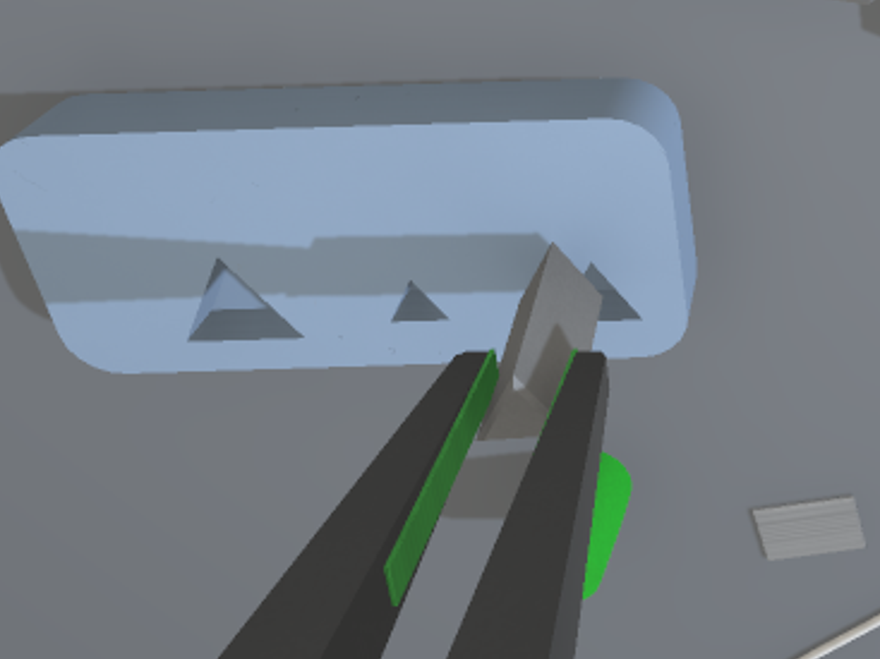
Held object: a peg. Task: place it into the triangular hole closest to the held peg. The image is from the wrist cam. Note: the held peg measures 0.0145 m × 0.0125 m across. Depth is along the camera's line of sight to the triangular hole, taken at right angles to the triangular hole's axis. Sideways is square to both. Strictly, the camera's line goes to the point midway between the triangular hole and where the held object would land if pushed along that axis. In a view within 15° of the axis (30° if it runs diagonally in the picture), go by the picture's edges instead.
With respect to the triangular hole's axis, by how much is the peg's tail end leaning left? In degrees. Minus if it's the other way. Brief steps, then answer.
Leading end at (559, 276)
30 mm back along its center line: (524, 404)
If it were straight, that would be at (511, 404)
The difference has a component of 12.6 px right
At about 6.74 px/mm, that's 12.6 / 6.74 = 1.9 mm
Its tail end leans asin(1.9 / 30) = 4° that way, so its leading end points left
=> -4
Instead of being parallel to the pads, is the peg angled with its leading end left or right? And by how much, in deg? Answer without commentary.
Left, 5°
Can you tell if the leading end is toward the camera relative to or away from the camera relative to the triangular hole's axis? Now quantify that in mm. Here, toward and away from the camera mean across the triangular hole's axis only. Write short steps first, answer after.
Leading end at (559, 276), triangular hole at (597, 301)
Gap along the axis ≈ 1.5 mm
Pushed straight in, it lands at (561, 271)
Its miss has a component of 19.4 px toward the camera
Scale that way ≈ 4.43 px/mm
Offset = 19.4 / 4.43 = 4.4 mm
=> Toward, 4.4 mm
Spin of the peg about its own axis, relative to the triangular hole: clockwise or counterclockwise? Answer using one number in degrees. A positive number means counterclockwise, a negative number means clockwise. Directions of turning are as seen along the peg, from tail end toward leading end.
-1
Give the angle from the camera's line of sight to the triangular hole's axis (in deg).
42°
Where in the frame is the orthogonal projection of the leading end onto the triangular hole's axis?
(595, 307)
